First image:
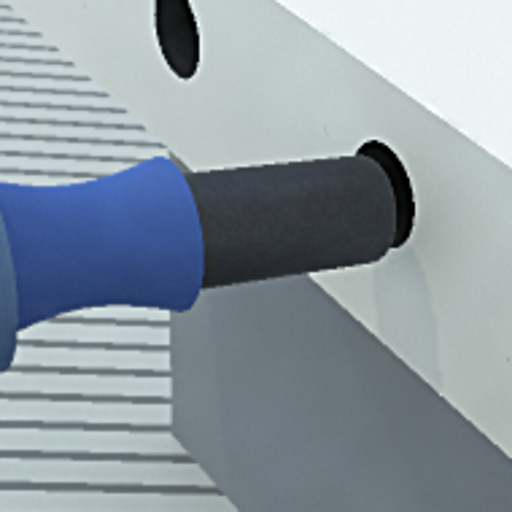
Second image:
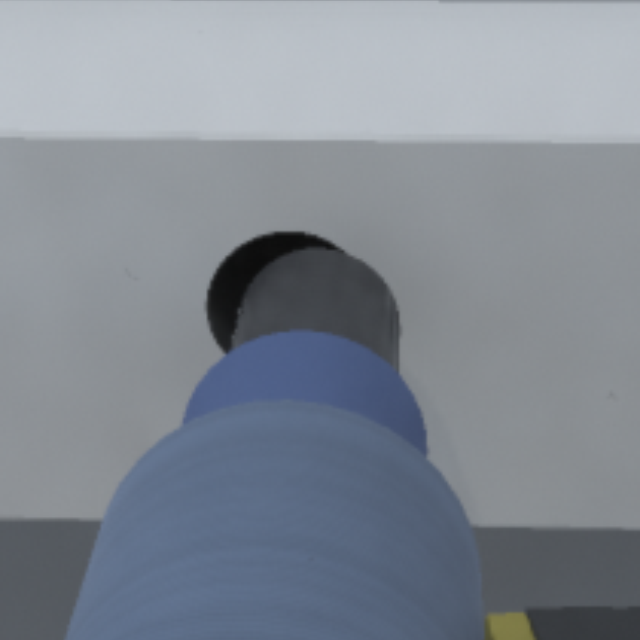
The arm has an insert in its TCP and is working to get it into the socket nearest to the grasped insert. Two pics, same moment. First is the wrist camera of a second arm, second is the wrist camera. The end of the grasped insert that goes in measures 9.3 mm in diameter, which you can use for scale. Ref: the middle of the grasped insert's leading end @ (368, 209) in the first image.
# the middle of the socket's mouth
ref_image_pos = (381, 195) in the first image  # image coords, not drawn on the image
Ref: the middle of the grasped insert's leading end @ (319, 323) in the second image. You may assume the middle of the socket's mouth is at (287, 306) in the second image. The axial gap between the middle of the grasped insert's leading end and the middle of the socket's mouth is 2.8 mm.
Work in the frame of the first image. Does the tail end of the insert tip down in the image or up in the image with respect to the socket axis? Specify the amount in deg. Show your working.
Leading end at (368, 209)
30 mm back along its center line: (37, 252)
If it were straight, that would be at (50, 297)
The difference has a component of 47.4 px up in the image
At about 13.54 px/mm, that's 47.4 / 13.54 = 3.5 mm
Its tail end leans asin(3.5 / 30) = 7° that way, so its leading end points down in the image
So: Up, 7°
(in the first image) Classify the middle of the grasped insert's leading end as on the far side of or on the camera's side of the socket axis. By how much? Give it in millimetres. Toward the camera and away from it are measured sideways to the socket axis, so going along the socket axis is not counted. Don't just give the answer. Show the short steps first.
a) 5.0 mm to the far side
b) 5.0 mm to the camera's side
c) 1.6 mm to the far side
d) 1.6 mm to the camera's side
The first image: leading end at (368, 209), socket at (381, 195)
The second image: leading end at (319, 323), socket at (287, 306)
Let g be the gap along the axis, d the offset away from the first image's camera, and s the offset downward in the first image
s ≈ 0.9 mm
In the first image it looks 1.5 mm out along the axis: 0.83 g + 0.55 d = 1.5
In the second image it looks 1.8 mm across the axis (right is positive): -0.84 d + 0.54 s = 1.8
Solving: g = 2.8 mm, d = -1.6 mm
So: d
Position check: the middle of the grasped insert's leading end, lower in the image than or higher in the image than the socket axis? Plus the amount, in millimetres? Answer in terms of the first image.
Lower, 0.9 mm
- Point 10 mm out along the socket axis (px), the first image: (288, 220)
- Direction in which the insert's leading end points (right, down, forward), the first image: [0.83, -0.23, 0.51]
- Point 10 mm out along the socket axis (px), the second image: (290, 380)
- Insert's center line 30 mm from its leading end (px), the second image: (291, 536)
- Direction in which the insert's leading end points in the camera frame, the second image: [0.12, -0.31, 0.94]
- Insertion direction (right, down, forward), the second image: [0.05, -0.40, 0.92]
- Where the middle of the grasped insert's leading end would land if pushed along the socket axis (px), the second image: (317, 303)
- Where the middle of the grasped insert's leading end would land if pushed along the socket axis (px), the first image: (393, 202)
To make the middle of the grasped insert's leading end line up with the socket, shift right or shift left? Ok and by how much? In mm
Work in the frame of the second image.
Left, 1.8 mm
